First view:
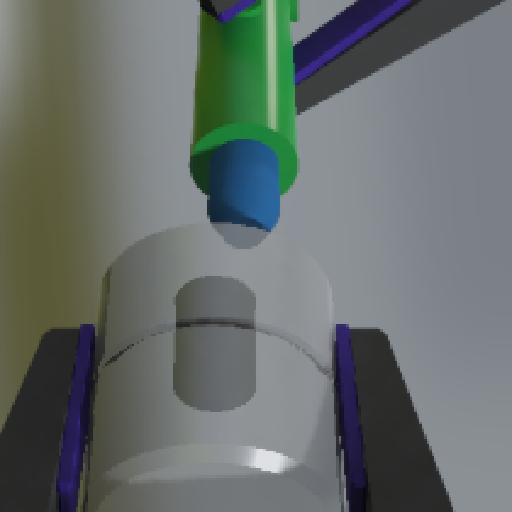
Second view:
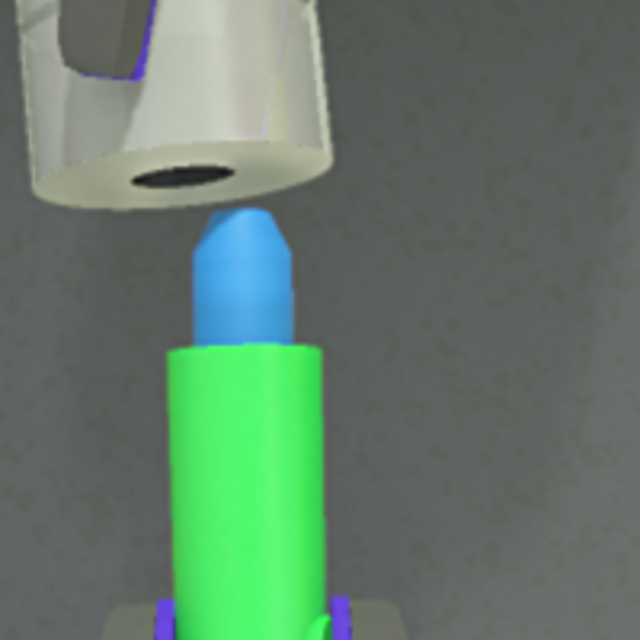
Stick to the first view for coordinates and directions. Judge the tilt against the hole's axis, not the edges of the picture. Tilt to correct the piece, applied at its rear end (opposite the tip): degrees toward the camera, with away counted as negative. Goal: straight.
5°
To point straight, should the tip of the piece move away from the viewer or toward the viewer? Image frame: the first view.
away
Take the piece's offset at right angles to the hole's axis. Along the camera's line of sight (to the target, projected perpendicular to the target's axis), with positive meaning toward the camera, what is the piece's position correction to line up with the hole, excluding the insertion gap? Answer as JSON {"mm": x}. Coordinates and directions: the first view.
{"mm": -5.1}
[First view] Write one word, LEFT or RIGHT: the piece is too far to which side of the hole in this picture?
RIGHT
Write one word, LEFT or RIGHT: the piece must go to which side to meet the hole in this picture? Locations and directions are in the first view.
LEFT
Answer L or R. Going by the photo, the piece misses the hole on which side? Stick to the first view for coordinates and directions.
R
